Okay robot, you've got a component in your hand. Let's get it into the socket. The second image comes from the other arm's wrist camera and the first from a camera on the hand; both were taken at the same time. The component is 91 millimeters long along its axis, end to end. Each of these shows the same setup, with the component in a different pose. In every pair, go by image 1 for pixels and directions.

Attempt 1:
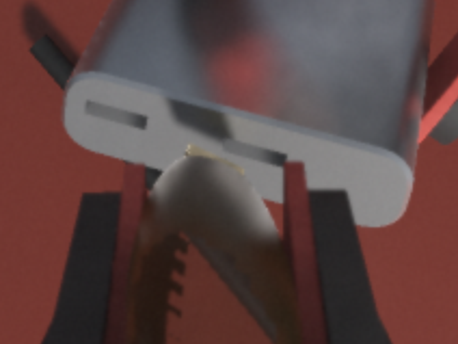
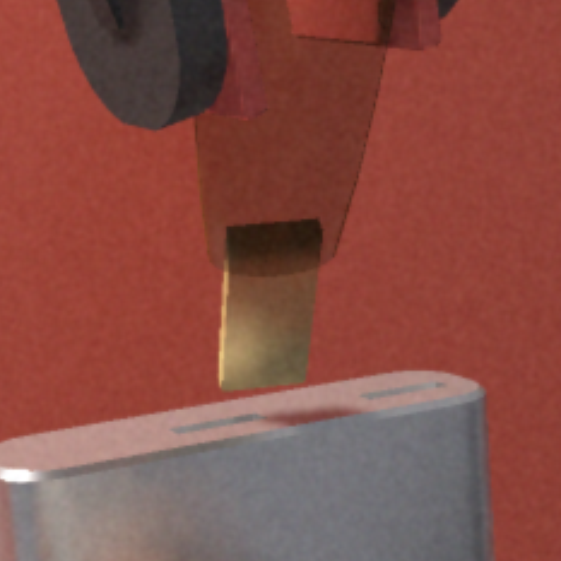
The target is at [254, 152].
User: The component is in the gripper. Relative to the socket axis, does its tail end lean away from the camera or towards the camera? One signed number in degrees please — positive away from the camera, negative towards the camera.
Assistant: -35
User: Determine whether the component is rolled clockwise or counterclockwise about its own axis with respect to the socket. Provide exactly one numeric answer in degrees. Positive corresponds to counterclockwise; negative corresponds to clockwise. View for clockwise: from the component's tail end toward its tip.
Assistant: -13
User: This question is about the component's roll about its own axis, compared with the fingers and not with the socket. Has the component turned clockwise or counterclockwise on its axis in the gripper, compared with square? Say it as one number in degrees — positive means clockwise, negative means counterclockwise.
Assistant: 25
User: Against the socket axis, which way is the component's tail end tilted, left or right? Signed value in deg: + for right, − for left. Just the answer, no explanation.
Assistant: 4
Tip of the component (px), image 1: [214, 160]

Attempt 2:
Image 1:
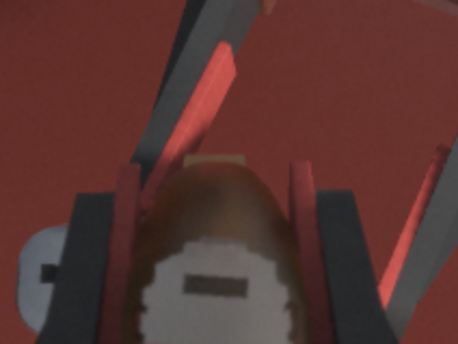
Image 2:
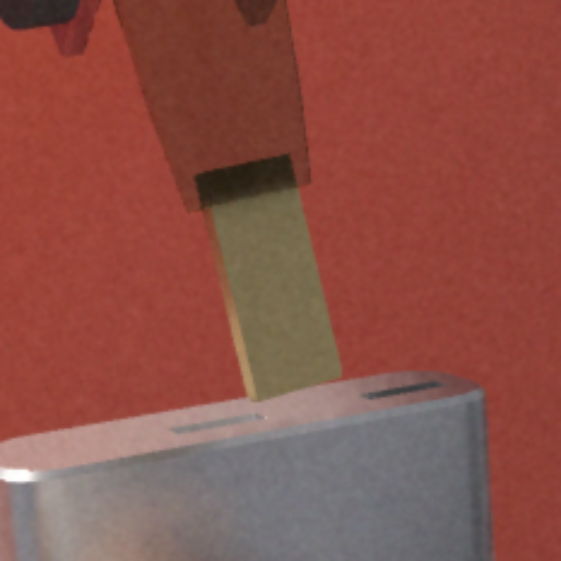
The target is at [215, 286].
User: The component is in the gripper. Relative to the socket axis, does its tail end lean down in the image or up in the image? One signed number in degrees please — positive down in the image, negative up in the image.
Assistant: 10
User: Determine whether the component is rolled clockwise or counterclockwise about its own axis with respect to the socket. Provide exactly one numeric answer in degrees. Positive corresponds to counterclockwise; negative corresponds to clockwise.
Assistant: 4
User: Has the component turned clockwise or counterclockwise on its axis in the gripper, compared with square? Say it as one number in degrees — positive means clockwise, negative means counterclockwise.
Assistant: 0
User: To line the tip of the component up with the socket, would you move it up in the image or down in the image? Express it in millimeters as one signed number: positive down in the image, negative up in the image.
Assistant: 17.8
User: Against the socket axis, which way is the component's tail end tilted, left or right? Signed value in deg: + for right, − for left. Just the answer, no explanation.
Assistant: 5
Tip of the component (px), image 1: [214, 160]

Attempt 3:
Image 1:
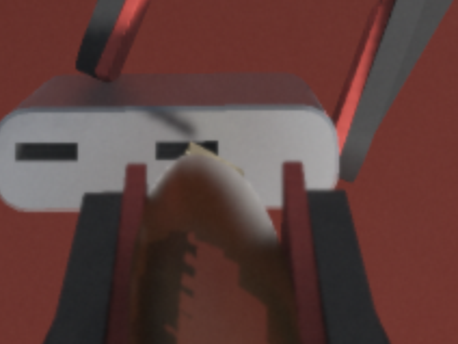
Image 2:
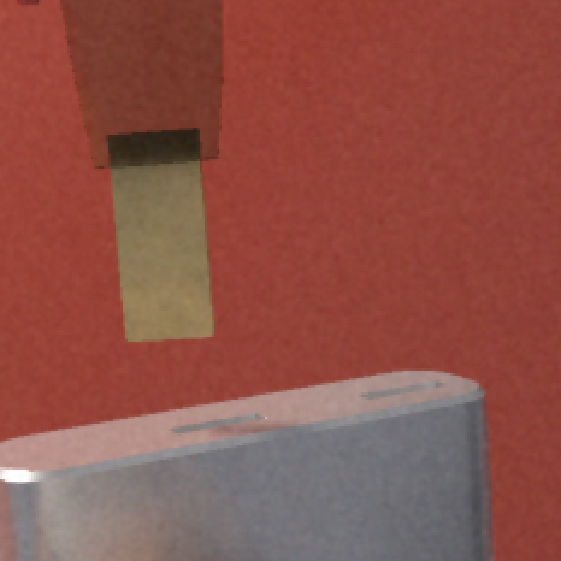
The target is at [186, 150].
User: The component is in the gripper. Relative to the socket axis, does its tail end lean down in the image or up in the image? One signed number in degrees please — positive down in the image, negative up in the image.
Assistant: 0
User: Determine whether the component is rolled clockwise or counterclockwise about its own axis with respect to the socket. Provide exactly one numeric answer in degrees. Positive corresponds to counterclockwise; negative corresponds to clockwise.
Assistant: -29
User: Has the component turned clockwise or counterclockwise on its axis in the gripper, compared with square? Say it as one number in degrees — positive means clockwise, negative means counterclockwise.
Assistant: 29
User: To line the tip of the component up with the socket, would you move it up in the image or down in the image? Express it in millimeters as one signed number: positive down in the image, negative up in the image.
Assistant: 0.1
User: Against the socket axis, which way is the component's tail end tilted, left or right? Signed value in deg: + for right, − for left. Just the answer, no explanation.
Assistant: 0
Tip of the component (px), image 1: [214, 160]

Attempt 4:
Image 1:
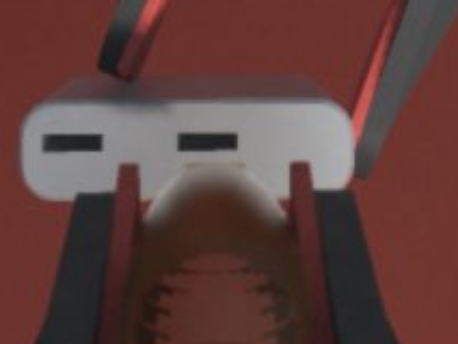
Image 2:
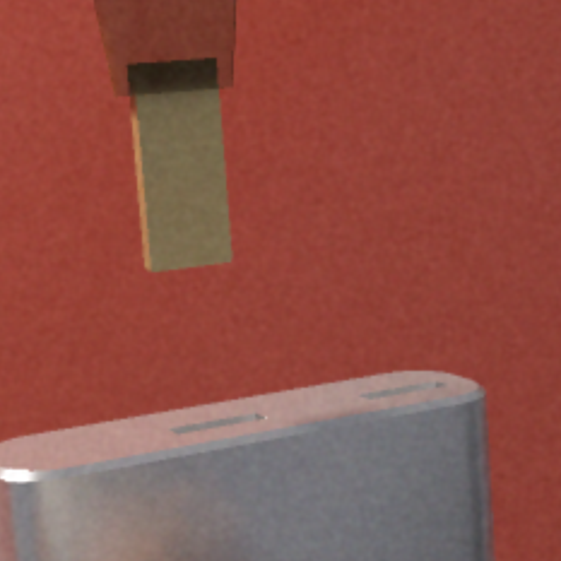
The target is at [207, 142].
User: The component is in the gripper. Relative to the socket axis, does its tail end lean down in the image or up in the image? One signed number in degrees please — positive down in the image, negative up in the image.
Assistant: 0
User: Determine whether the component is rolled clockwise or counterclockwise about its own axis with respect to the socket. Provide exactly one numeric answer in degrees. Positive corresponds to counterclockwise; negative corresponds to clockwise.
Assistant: 0
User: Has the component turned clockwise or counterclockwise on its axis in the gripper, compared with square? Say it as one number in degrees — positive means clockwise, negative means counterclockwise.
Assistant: 0
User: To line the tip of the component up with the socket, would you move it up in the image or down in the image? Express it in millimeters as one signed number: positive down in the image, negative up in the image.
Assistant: -1.5
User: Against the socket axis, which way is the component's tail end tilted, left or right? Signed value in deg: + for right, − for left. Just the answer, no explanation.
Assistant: 0
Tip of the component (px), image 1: [214, 168]

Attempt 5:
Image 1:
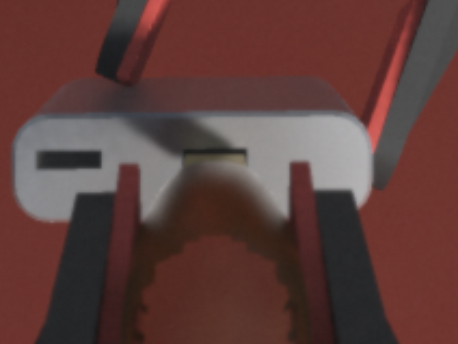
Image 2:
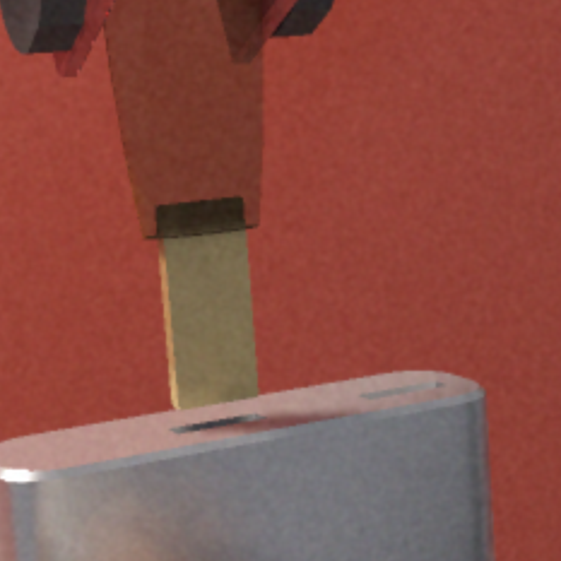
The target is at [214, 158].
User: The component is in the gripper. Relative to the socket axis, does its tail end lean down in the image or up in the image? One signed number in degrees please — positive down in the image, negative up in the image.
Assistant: 0
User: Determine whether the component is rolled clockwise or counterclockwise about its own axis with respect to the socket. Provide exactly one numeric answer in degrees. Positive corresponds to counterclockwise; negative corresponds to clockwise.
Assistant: 0
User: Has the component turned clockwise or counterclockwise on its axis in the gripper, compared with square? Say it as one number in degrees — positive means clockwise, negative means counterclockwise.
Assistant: 0
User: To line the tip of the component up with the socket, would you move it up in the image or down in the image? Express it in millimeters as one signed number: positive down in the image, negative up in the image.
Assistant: 0.0
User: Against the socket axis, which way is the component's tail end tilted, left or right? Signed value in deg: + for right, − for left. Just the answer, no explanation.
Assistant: 0
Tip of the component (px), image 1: [214, 160]
